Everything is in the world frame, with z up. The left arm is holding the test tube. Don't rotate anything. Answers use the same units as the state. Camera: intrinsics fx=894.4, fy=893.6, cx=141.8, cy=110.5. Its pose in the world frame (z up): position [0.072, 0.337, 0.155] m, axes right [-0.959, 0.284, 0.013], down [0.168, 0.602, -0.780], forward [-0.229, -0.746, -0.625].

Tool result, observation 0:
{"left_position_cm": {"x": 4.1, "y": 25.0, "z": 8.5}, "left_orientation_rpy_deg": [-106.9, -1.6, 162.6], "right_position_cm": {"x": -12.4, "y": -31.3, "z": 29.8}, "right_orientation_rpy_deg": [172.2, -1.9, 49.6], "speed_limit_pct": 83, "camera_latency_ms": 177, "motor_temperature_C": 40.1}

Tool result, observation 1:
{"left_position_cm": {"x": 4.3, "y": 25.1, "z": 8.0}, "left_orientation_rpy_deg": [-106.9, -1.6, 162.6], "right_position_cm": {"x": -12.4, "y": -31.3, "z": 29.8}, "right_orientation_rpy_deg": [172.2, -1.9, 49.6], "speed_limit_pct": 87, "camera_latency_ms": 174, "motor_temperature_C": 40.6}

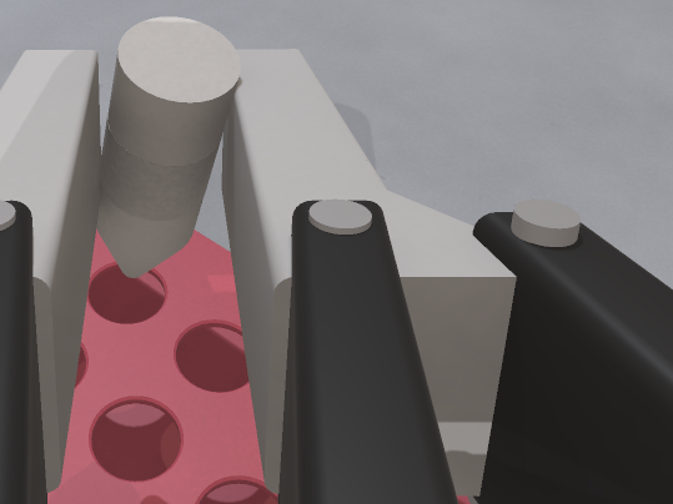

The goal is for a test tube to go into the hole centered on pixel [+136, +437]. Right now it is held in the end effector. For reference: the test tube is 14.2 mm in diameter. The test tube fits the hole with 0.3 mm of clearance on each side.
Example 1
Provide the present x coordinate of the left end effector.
4.3
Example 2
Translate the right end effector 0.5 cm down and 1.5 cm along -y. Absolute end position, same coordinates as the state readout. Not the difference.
{"x": -12.4, "y": -32.8, "z": 29.3}
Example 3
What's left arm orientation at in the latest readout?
[-106.9, -1.6, 162.6]
